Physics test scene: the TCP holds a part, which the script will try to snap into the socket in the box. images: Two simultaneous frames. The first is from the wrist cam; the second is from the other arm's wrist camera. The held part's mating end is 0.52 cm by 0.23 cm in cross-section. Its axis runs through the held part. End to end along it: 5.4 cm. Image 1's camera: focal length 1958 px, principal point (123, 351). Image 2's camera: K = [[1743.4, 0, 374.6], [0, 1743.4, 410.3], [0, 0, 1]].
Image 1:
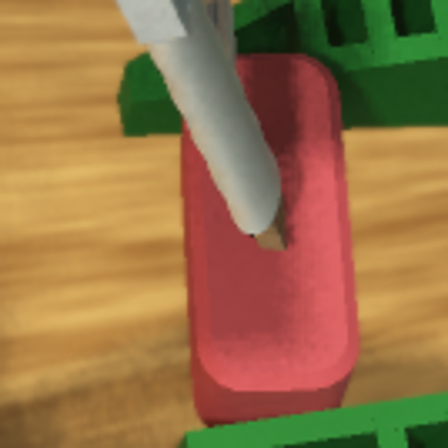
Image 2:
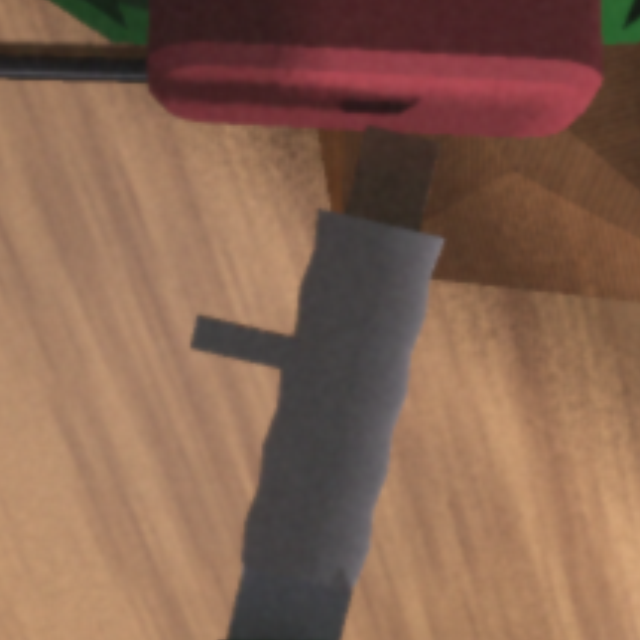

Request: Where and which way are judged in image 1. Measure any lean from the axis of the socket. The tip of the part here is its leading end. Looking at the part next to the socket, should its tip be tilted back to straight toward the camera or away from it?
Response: Its tip should be tilted back away from the camera.
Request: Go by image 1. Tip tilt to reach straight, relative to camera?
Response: 8° away from the camera.
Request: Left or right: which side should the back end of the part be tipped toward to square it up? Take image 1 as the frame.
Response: Right
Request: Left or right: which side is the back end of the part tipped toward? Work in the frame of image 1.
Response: Left
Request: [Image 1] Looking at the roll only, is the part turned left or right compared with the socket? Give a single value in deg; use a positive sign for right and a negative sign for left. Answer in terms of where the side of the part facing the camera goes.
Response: 0
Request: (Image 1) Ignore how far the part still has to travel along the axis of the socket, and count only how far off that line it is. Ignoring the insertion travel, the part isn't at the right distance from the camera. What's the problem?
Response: It's too close to the camera.
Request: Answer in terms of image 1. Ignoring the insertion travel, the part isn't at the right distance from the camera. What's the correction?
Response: Move it farther from the camera.
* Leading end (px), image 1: (272, 226)
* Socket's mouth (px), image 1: (261, 213)
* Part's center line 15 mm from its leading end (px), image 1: (224, 125)
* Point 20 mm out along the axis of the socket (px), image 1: (277, 111)
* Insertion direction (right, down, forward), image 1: [0.01, 0.31, 0.95]
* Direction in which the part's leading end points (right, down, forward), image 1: [0.31, 0.46, 0.83]
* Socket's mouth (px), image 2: (372, 107)
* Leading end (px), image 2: (402, 133)
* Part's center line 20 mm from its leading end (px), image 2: (334, 419)
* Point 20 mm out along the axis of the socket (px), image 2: (368, 396)
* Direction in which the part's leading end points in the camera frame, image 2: [0.23, -0.97, -0.10]
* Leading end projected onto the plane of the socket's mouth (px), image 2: (402, 105)
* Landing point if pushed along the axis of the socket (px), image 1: (271, 235)
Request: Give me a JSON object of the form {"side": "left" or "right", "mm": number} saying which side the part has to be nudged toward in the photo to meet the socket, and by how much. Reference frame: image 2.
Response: {"side": "left", "mm": 2.1}
